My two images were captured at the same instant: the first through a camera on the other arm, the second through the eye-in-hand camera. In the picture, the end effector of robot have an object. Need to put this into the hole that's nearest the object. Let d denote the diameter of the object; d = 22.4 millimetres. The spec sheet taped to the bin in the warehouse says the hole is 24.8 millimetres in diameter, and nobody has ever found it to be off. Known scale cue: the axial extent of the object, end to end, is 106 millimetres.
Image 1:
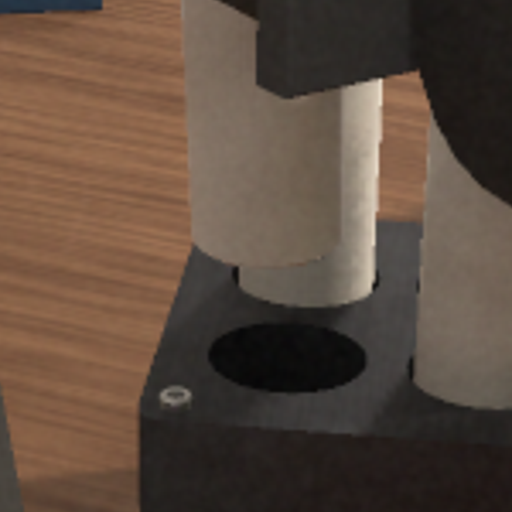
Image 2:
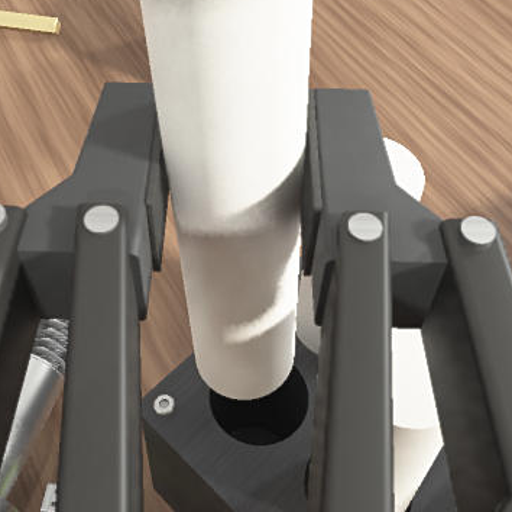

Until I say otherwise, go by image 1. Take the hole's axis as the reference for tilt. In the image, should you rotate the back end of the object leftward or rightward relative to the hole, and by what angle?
Rightward, 2°
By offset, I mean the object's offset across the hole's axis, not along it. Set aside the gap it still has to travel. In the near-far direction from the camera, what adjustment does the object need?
Move it farther from the camera.
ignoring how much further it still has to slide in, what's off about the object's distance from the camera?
it's too close
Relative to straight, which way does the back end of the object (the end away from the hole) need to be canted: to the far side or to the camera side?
Far side
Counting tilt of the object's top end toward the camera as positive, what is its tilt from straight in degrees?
2°
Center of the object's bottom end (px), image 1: [267, 239]
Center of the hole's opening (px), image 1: [287, 356]
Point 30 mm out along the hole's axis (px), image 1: [292, 173]
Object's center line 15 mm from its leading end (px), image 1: [265, 144]
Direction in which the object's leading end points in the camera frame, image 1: [-0.03, 0.82, 0.58]
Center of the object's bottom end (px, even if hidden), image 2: [244, 354]
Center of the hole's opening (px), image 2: [259, 396]
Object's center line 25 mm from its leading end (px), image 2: [241, 295]
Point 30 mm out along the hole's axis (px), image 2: [264, 335]
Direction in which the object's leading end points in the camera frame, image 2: [0.03, 0.67, 0.74]
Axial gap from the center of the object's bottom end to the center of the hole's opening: 0.0204 m
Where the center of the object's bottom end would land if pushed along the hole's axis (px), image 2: [242, 394]
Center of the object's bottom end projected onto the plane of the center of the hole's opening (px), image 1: [265, 362]
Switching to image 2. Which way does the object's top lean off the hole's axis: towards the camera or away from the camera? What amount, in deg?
Towards, 1°
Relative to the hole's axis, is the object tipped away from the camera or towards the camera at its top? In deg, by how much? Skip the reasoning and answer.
Towards, 1°
